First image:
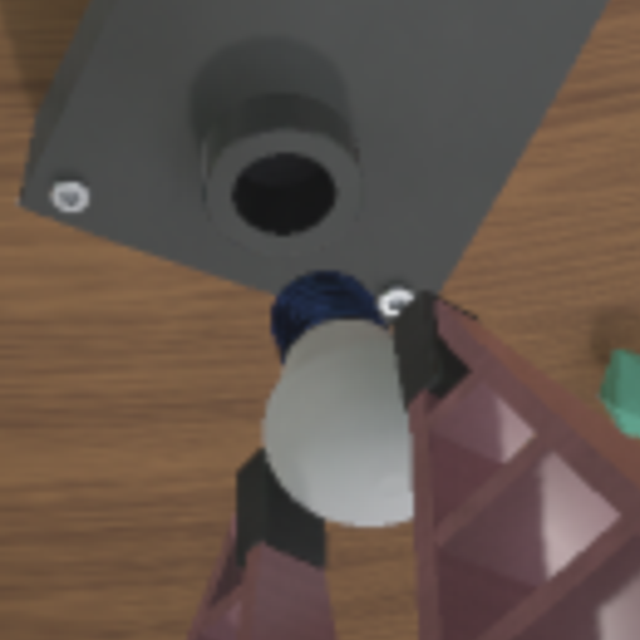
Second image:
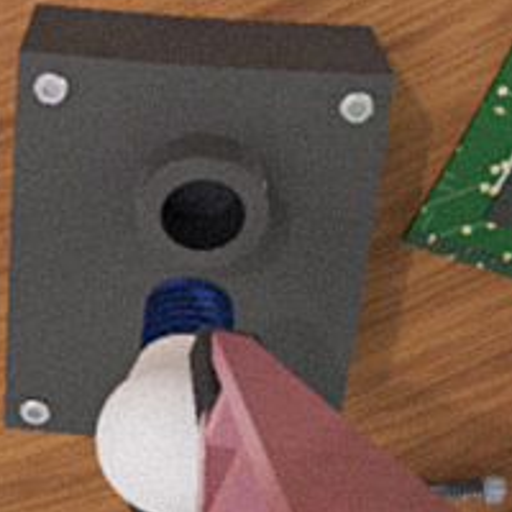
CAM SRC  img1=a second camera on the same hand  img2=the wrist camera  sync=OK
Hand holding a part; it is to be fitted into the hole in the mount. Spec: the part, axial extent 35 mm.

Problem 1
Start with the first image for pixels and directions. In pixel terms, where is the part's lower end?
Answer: (321, 312)
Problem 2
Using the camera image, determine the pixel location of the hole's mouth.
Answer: (284, 194)
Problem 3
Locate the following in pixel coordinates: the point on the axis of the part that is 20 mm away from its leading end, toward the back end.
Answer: (359, 405)
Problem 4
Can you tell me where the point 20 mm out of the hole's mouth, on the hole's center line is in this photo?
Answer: (296, 286)
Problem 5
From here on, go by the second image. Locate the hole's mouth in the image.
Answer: (203, 215)
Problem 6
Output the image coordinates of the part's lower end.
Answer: (189, 306)
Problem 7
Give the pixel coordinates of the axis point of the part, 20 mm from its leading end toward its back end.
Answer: (184, 412)
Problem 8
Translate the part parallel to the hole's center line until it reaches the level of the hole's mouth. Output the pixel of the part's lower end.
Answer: (187, 219)
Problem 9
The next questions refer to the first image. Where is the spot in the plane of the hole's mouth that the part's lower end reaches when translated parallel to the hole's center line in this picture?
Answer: (303, 195)
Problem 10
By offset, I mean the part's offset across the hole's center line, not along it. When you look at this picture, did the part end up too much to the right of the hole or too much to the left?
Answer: right
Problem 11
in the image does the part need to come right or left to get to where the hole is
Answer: left
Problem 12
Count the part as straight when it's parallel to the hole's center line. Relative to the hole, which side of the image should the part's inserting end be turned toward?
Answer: Right
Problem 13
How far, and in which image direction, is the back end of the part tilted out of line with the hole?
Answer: 6° to the right
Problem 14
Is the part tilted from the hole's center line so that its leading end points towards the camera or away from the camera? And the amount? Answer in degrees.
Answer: 8° away
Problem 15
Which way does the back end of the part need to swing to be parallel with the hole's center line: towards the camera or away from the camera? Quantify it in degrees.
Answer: 8° away
